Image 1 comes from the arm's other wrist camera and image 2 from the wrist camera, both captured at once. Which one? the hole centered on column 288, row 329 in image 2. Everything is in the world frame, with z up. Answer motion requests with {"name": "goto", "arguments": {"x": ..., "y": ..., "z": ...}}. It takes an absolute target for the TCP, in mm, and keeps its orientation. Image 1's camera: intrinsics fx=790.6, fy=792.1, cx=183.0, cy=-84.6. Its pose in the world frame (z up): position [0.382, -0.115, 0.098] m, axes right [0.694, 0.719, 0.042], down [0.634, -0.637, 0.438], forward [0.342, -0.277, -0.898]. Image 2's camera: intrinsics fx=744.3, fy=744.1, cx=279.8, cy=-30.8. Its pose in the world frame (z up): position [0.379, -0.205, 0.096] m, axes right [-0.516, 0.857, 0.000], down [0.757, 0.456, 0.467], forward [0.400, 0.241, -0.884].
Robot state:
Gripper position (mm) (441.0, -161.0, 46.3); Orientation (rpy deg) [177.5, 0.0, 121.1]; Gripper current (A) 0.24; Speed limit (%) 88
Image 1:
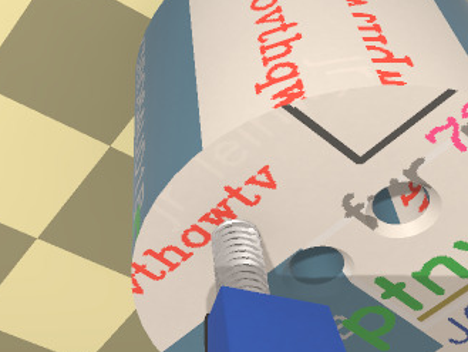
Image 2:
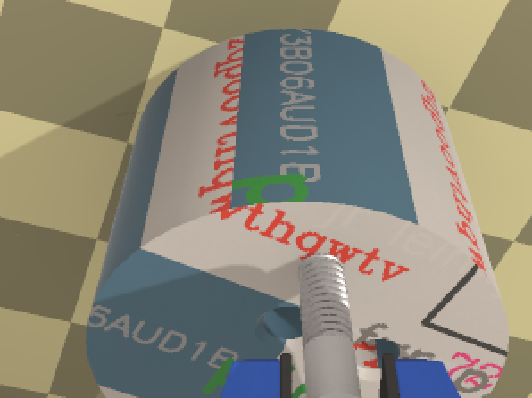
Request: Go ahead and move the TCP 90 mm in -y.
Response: {"name": "goto", "arguments": {"x": 441.0, "y": -251.0, "z": 46.3}}
